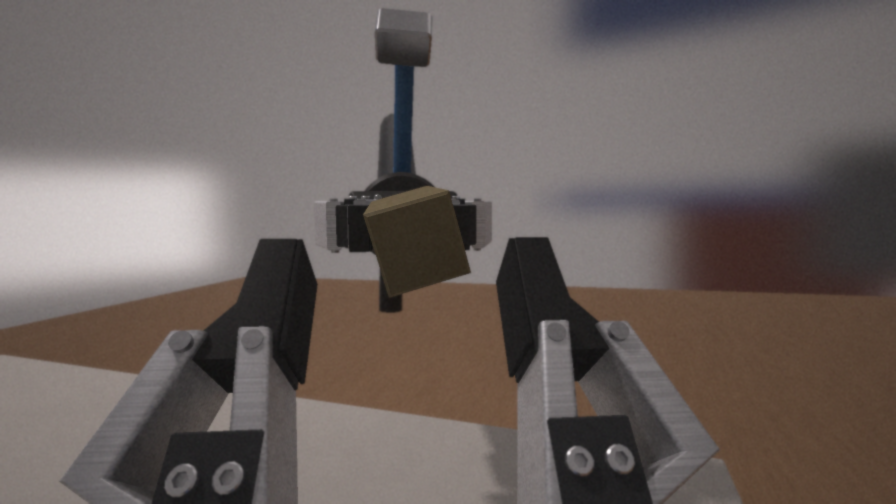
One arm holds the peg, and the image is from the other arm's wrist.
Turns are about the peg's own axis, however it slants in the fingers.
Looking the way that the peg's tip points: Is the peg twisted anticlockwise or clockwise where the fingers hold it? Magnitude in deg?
16° clockwise
